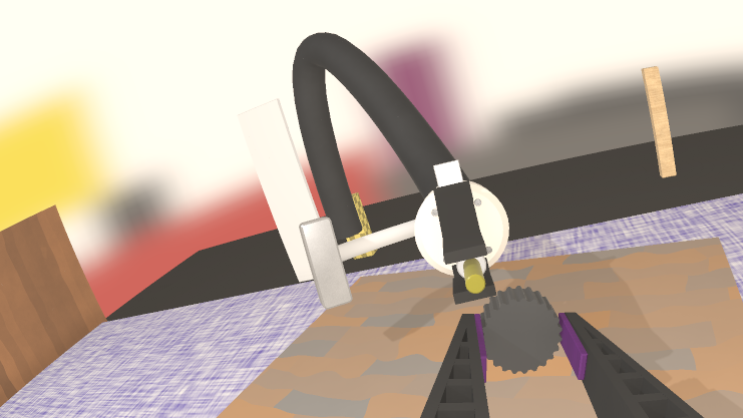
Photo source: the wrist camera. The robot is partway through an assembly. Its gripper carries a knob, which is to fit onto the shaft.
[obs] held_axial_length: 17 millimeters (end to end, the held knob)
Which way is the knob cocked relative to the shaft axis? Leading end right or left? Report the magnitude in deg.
right, 1.9°
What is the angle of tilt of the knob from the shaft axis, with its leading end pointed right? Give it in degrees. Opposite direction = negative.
1.9
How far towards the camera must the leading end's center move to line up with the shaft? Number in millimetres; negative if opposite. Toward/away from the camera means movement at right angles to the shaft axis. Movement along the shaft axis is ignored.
20.6
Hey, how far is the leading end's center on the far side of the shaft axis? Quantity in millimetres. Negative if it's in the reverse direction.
20.6
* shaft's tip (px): x=475, y=284
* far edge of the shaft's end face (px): x=478, y=292
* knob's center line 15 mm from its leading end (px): x=521, y=335
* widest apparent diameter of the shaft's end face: 18 px
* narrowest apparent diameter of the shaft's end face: 17 px
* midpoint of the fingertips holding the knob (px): x=519, y=324
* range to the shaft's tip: 19.1 cm
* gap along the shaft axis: 0.9 mm
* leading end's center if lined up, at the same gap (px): x=475, y=285
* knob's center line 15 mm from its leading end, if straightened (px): x=522, y=335
